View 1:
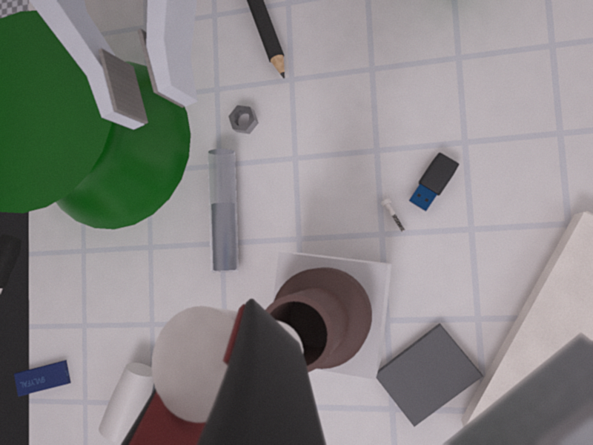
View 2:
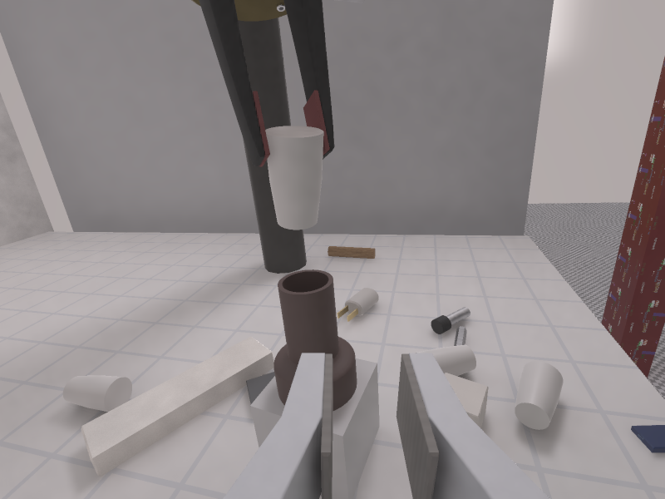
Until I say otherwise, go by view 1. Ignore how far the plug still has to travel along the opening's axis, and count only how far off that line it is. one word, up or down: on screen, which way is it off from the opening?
down
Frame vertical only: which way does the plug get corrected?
Toward the top
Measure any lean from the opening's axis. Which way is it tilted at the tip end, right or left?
right
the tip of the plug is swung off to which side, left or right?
right
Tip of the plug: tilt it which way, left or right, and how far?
8° to the left
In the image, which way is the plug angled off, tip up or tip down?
Tip down
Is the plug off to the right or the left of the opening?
It's off to the right.
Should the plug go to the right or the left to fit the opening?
It should go to the left.
